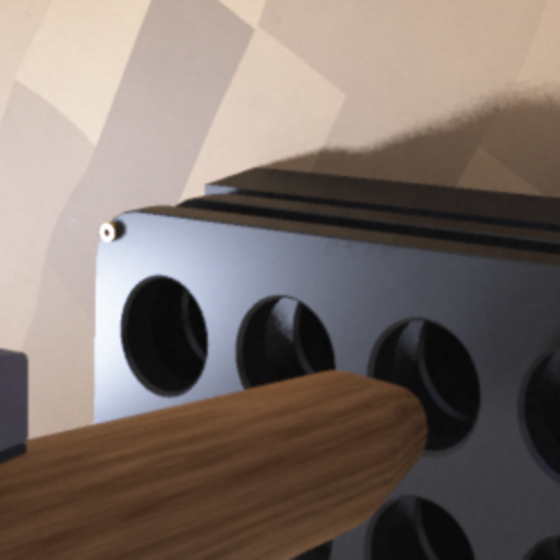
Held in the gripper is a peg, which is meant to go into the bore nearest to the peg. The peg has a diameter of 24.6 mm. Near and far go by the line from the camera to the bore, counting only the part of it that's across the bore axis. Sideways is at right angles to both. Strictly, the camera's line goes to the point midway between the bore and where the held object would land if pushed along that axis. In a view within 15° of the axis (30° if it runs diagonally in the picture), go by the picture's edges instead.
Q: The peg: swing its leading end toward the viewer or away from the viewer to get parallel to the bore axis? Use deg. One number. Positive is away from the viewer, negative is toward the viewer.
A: -7
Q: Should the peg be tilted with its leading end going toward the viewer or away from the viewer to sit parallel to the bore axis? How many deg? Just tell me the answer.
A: 7° toward
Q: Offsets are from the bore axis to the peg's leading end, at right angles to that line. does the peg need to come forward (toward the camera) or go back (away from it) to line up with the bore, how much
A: back, 4 mm
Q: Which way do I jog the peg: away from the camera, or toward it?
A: away
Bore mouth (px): x=422, y=387
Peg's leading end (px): x=391, y=429
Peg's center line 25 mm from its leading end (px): x=285, y=466
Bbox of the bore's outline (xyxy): [370, 322, 477, 453]
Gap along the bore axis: 16 mm
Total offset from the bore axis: 5 mm
